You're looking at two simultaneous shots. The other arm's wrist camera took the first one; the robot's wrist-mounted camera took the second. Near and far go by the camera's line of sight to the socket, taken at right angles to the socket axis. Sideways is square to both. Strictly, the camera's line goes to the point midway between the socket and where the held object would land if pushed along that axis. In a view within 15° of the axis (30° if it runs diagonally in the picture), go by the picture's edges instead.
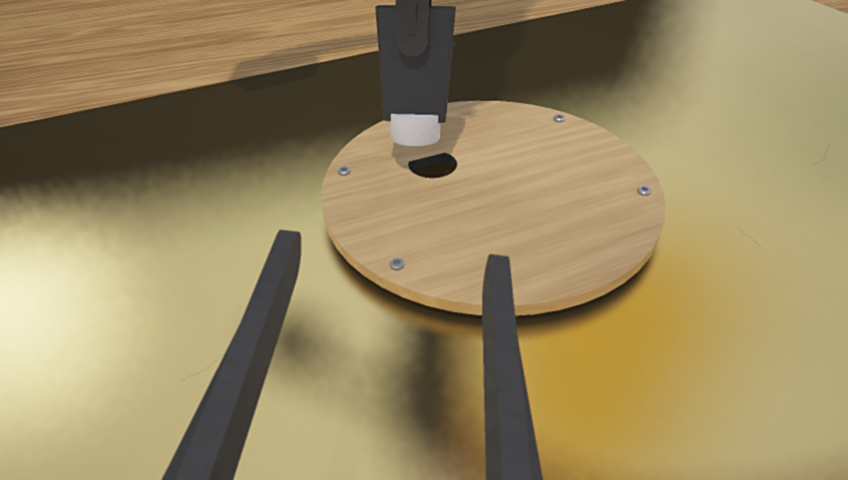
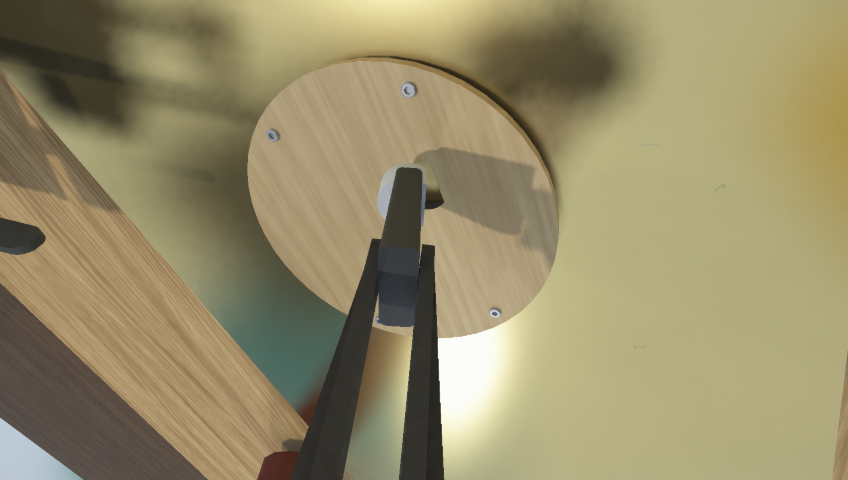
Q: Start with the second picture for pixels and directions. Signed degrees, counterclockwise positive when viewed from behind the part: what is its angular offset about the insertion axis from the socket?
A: -26
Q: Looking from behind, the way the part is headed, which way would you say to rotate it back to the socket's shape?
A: Counterclockwise.
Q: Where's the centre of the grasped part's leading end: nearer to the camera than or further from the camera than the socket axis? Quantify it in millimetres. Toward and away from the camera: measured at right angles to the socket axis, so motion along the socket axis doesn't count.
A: Nearer, 5.9 mm
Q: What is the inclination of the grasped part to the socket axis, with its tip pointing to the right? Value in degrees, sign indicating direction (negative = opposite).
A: -13
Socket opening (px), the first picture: [432, 164]
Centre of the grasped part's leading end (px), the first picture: [415, 138]
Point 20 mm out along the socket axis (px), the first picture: [432, 122]
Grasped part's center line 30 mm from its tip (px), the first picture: [415, 63]
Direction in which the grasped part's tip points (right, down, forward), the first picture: [-0.01, 0.89, 0.45]
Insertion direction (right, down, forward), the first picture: [0.02, 0.75, 0.66]
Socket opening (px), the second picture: [422, 186]
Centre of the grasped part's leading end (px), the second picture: [409, 187]
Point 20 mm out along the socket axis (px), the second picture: [406, 214]
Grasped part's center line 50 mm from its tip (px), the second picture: [398, 289]
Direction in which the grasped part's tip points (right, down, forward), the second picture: [0.03, -0.63, 0.77]
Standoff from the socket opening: 13.2 mm
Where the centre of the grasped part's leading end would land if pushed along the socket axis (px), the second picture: [420, 169]
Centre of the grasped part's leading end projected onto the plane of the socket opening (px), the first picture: [415, 165]
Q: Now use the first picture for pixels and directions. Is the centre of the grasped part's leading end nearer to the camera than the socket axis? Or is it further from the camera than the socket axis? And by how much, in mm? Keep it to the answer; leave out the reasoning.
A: Nearer, 1.1 mm
